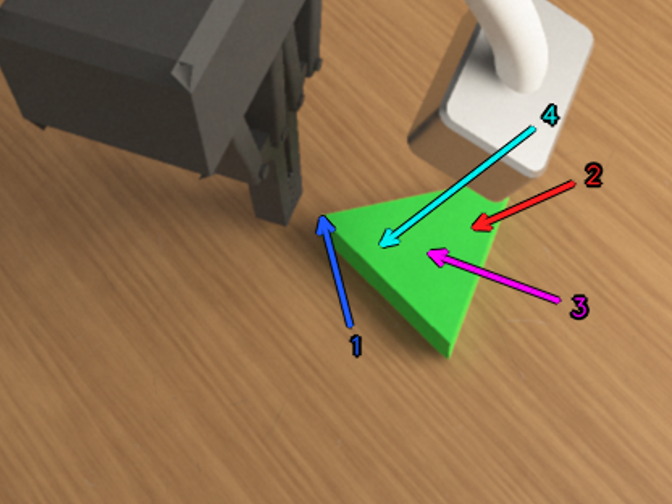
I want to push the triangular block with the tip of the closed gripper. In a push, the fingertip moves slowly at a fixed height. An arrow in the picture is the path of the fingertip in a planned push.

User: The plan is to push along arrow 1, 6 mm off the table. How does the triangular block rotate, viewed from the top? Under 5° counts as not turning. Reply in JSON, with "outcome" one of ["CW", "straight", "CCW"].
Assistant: {"outcome": "CW"}
